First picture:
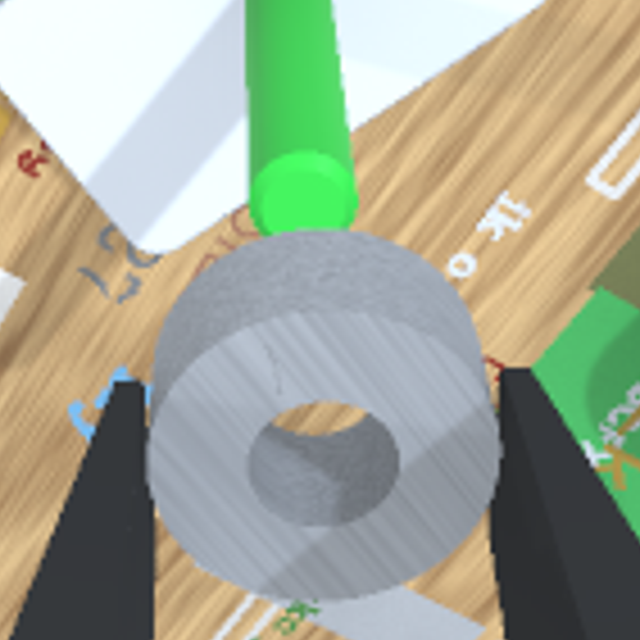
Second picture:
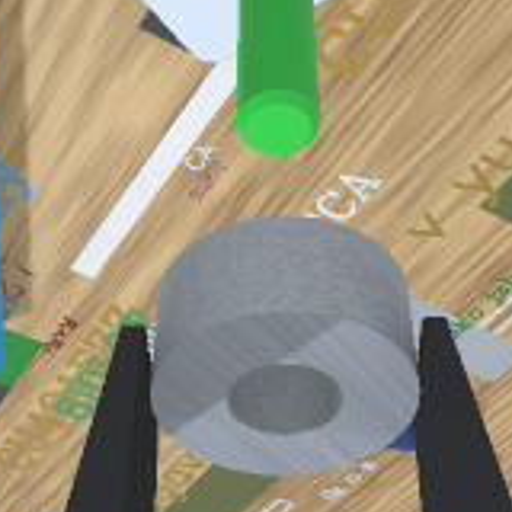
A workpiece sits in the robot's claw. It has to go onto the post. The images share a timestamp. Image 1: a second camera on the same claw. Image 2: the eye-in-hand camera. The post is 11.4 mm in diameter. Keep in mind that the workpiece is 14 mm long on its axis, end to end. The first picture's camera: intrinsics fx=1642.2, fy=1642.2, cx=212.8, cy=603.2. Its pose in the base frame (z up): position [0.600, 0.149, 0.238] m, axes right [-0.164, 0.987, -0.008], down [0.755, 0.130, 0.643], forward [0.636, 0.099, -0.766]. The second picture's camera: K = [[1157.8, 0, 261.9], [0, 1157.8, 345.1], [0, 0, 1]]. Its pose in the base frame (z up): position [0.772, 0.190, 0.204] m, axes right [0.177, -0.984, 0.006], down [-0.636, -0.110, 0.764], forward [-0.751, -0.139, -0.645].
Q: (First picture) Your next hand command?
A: It's lined up and straight, so push it straight on.
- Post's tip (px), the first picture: (303, 209)
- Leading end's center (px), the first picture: (316, 375)
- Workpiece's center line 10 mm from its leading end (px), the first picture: (321, 439)
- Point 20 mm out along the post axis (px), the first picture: (310, 307)
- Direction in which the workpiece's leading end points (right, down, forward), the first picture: [0.01, -0.64, 0.77]
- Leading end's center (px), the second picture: (283, 304)
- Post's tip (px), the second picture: (279, 130)
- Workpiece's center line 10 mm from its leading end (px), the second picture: (284, 372)
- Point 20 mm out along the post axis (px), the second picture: (281, 235)
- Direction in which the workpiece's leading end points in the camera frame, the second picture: [-0.01, -0.77, 0.64]
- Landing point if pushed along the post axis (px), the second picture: (278, 128)
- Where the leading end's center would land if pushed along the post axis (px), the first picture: (303, 211)
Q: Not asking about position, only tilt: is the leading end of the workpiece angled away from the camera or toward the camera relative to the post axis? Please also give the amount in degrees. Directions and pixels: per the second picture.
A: 0°
